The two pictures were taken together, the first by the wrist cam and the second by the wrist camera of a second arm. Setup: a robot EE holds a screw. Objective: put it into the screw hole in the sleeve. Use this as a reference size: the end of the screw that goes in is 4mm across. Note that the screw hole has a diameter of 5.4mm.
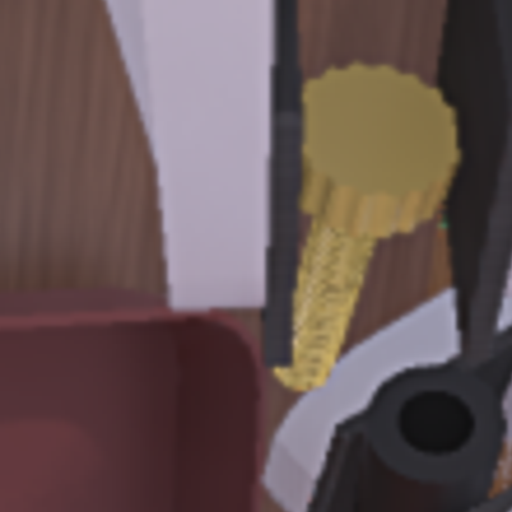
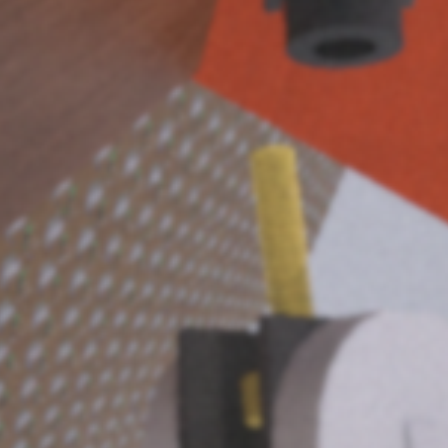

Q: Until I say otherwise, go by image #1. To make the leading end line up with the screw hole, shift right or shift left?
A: Right

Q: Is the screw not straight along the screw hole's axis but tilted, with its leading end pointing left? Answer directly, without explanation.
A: Yes

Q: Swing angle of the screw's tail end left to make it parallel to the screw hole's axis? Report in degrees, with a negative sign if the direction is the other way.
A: 8

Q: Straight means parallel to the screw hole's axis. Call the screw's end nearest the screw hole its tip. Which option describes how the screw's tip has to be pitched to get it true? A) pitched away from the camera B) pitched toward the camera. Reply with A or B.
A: A

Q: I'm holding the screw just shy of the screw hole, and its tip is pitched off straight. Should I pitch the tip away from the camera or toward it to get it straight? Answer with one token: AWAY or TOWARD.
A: AWAY

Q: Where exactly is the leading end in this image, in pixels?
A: (301, 367)

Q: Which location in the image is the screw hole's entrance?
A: (435, 422)

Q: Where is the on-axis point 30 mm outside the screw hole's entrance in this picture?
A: (493, 122)

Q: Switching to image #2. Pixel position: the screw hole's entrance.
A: (344, 49)

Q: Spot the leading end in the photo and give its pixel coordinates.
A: (271, 152)

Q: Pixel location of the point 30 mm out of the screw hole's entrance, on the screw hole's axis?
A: (364, 422)

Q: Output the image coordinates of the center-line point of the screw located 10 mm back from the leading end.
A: (285, 261)

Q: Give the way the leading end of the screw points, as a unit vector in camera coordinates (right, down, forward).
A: [-0.10, -0.93, 0.37]

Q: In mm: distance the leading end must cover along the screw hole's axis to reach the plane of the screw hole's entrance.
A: 6.7 mm

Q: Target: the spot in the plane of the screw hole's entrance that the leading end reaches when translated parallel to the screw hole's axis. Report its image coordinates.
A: (269, 80)

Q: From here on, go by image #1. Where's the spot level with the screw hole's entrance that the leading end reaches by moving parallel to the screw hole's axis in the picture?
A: (298, 421)
